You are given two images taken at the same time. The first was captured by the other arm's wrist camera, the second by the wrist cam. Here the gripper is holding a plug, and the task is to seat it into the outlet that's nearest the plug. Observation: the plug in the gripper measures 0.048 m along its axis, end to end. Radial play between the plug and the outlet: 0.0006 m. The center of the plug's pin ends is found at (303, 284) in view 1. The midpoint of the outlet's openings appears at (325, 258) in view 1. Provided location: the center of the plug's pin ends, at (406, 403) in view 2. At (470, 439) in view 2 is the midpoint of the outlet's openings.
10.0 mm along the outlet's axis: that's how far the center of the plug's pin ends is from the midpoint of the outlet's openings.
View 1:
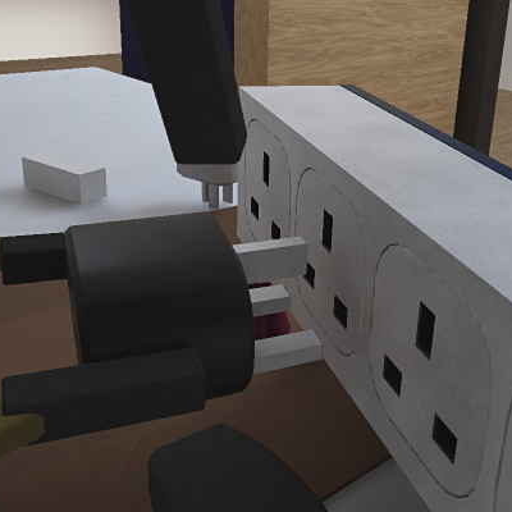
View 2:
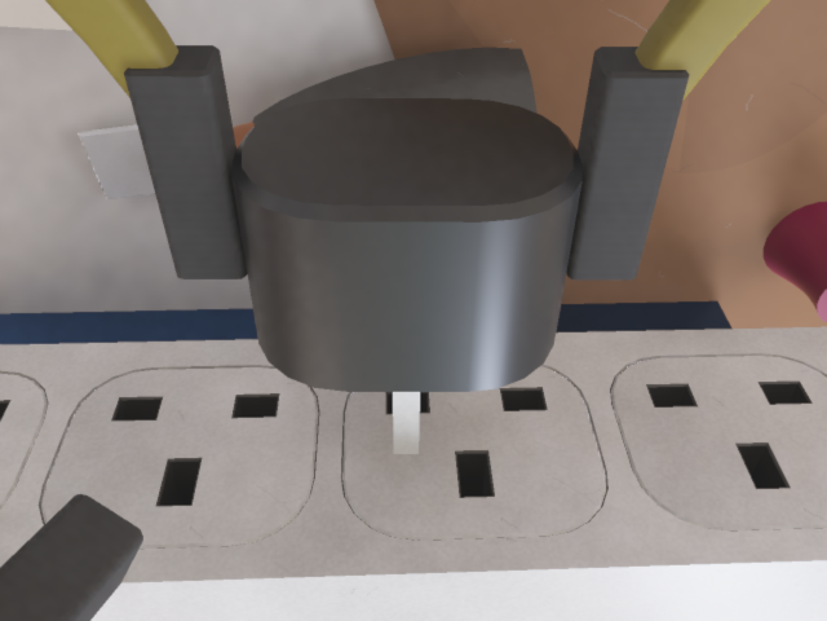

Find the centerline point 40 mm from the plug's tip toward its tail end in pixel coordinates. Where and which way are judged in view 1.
(118, 314)
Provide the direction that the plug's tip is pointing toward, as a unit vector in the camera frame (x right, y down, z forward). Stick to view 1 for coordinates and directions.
[0.87, -0.10, 0.48]
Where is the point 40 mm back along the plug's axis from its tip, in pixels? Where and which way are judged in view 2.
(407, 200)
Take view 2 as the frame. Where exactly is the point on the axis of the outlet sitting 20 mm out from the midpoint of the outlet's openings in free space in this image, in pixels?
(477, 359)
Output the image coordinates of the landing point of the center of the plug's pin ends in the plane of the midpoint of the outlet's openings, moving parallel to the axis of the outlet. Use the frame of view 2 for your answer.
(406, 441)
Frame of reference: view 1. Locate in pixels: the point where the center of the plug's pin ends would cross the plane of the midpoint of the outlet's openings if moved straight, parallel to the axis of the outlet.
(343, 278)
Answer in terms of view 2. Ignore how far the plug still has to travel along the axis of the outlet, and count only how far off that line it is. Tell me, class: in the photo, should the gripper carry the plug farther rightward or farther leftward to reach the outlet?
It should carry it farther rightward.
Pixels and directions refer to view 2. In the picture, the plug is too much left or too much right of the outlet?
Too much left
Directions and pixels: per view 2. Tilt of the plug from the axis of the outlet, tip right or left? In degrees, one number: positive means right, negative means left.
-0.2
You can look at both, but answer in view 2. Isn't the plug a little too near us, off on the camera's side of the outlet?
Yes
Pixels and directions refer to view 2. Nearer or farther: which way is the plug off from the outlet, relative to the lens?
Nearer
